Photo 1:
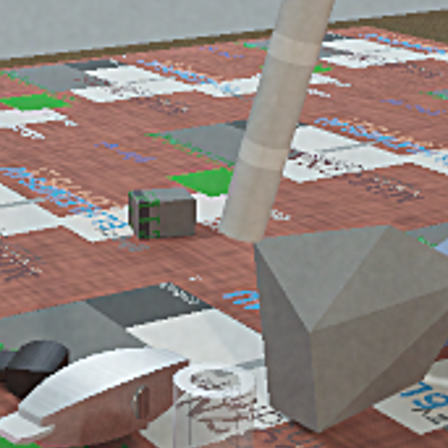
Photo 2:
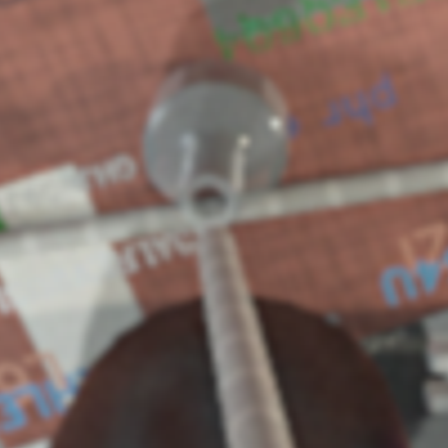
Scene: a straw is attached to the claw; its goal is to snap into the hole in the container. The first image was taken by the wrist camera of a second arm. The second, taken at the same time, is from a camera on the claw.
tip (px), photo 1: [240, 232]
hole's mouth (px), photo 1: [214, 379]
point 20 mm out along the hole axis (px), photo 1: [218, 278]
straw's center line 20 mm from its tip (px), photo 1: [272, 122]
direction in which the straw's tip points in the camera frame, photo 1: [-0.21, 0.85, 0.49]
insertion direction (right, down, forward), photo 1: [0.01, 0.90, 0.44]
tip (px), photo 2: [214, 242]
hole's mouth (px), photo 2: [208, 202]
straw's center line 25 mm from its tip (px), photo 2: [220, 269]
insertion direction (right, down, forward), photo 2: [-0.14, -0.38, 0.91]
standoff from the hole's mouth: 29.4 mm
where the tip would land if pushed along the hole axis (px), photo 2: [220, 192]
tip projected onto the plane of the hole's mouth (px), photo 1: [234, 385]
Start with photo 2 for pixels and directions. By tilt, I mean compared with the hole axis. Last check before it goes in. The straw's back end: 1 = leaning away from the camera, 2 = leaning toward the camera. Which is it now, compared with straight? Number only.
2
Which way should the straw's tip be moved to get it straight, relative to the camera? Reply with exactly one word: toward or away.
toward
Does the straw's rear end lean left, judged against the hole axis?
no
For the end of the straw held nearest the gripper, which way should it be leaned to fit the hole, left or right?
left
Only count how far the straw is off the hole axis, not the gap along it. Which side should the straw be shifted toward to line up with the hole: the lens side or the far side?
the far side
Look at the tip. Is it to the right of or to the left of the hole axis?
right
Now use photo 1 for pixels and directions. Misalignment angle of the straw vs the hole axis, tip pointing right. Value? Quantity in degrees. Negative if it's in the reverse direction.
-13
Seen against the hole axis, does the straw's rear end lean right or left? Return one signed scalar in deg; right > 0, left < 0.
13
